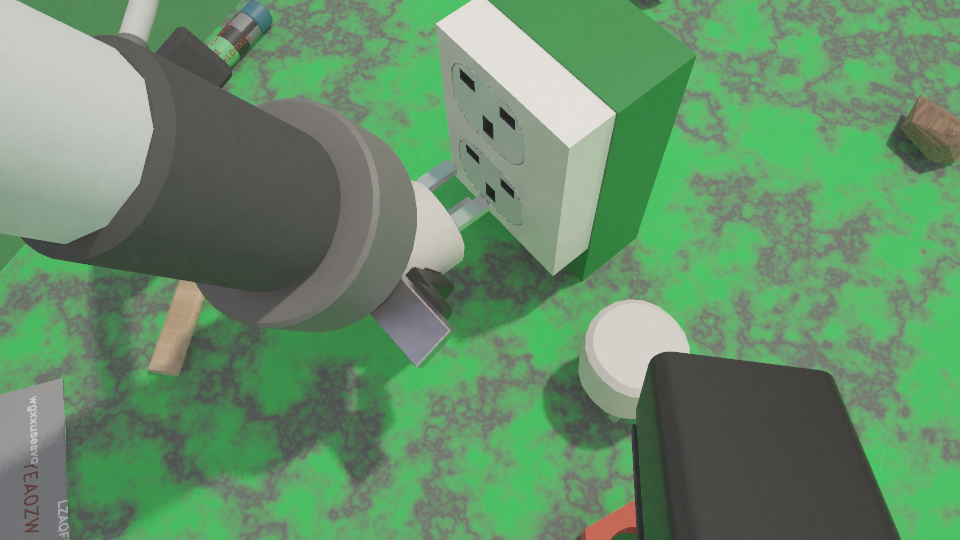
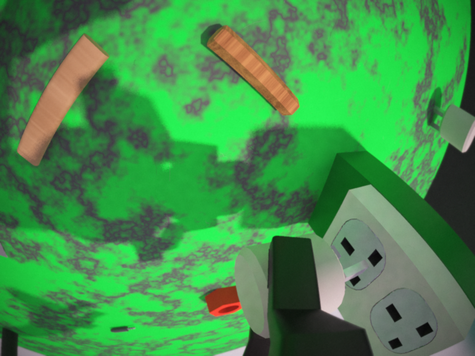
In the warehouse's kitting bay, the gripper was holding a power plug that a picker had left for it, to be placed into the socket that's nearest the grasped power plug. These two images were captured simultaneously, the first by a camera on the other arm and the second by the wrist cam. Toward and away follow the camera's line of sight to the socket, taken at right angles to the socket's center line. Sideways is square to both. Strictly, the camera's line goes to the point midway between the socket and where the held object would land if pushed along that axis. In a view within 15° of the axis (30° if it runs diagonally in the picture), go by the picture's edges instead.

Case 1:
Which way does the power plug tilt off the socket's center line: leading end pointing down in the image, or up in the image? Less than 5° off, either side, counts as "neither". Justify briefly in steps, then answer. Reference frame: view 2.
Leading end at (343, 263)
50 mm back along its center line: (254, 293)
If it were straight, that would be at (255, 298)
The difference has a component of 5.0 px up in the image
At about 2.28 px/mm, that's 5.0 / 2.28 = 2.2 mm
Its rear end leans asin(2.2 / 50) = 3° that way, so its leading end points down in the image
Answer: neither
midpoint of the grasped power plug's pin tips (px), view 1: (470, 195)
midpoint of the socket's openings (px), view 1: (490, 183)
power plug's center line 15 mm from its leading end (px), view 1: (442, 215)
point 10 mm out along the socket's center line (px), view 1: (471, 196)
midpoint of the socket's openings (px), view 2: (354, 256)
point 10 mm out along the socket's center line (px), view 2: (342, 262)
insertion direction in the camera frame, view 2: [0.95, -0.12, 0.30]
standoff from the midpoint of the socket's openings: 10.1 mm
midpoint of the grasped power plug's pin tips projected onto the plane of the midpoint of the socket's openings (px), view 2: (356, 257)
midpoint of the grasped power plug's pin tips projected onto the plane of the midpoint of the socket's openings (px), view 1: (489, 181)
